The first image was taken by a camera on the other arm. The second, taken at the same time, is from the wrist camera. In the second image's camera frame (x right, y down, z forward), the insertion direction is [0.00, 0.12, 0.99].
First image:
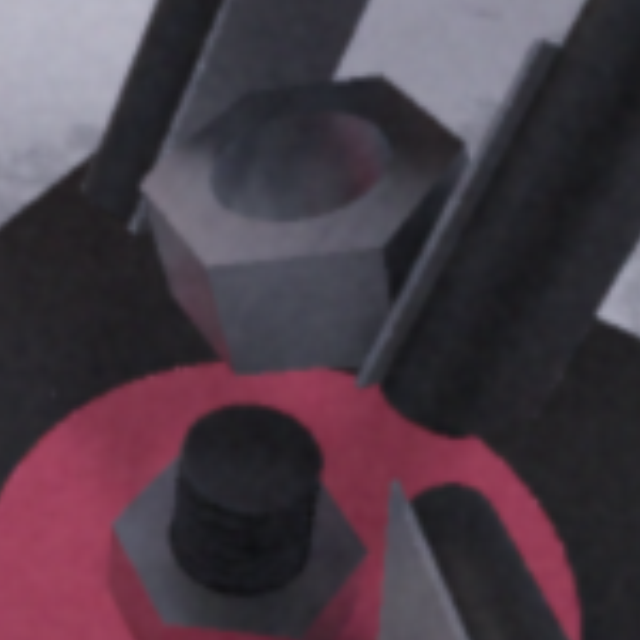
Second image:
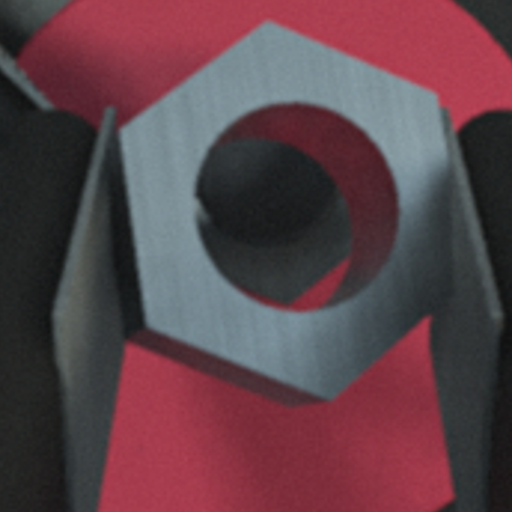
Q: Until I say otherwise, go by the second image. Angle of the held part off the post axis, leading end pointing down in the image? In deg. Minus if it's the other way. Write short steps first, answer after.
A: Leading end at [260, 231]
10 mm back along its center line: [287, 212]
If it were straight, that would be at [258, 232]
The difference has a component of 19.8 px up in the image
At about 12.8 px/mm, that's 19.8 / 12.8 = 1.5 mm
Its rear end leans asin(1.5 / 10) = 9° that way, so its leading end points down in the image
Answer: 9
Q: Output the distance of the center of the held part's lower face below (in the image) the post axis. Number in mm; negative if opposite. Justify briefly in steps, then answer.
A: Leading end at [260, 231], post at [267, 166]
Gap along the axis ≈ 21.4 mm
Pushed straight on, it lands at [262, 230]
Its miss has a component of 63.3 px down in the image
Scale that way ≈ 10.08 px/mm
Offset = 63.3 / 10.08 = 6.3 mm
Answer: 6.3
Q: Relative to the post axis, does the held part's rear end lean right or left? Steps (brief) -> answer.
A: Leading end at [260, 231]
10 mm back along its center line: [287, 212]
If it were straight, that would be at [258, 232]
The difference has a component of 28.7 px right
At about 12.72 px/mm, that's 28.7 / 12.72 = 2.3 mm
Its rear end leans asin(2.3 / 10) = 13° that way, so its leading end points left
Answer: Right
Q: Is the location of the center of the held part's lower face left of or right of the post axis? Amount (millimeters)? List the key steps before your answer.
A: Leading end at [260, 231], post at [267, 166]
Gap along the axis ≈ 21.4 mm
Pushed straight on, it lands at [262, 230]
Its miss has a component of 4.6 px left
Scale that way ≈ 10.03 px/mm
Offset = 4.6 / 10.03 = 0.5 mm
Answer: Left, 0.5 mm
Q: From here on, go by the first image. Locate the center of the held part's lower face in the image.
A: [320, 278]
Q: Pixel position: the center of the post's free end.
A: [252, 453]
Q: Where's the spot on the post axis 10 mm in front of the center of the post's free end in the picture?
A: [261, 389]
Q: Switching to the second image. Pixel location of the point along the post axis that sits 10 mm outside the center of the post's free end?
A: [266, 162]
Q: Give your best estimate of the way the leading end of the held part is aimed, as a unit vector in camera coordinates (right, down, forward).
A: [-0.23, 0.26, 0.94]
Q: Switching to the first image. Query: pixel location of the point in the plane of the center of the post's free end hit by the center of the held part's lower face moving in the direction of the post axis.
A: [293, 425]
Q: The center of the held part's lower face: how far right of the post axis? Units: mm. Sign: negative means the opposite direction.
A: 3.9
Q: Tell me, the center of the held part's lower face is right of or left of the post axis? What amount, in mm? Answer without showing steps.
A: Right, 3.9 mm
